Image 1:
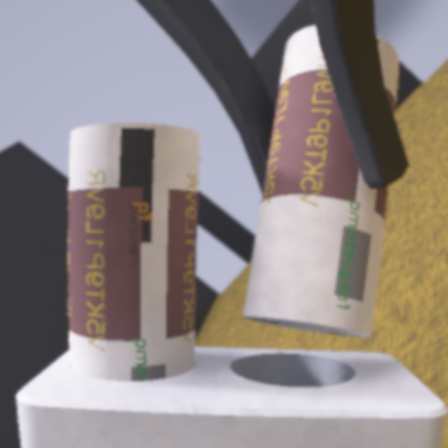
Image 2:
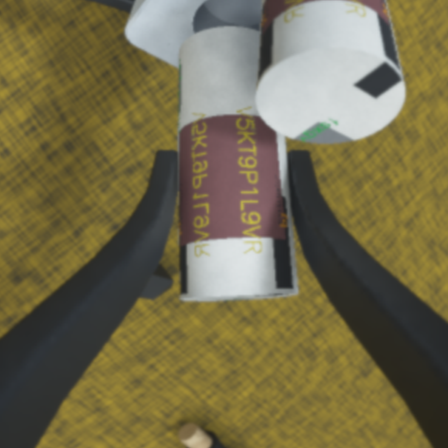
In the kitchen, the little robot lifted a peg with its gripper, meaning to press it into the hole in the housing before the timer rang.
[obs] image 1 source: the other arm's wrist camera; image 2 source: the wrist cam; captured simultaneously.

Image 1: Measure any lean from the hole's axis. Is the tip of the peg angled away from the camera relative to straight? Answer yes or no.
no

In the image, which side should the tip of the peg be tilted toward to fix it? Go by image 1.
Right

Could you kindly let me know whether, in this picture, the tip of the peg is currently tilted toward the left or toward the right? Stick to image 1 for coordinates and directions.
The tip is tilted toward the left.

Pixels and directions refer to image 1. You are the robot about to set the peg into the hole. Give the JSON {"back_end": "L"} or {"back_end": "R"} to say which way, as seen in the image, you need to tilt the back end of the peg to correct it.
{"back_end": "L"}

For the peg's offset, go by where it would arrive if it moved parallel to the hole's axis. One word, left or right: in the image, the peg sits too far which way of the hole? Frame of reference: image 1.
right

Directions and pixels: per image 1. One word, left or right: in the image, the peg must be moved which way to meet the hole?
left

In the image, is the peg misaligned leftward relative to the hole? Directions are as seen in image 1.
No

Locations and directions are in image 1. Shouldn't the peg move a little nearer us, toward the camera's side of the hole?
No
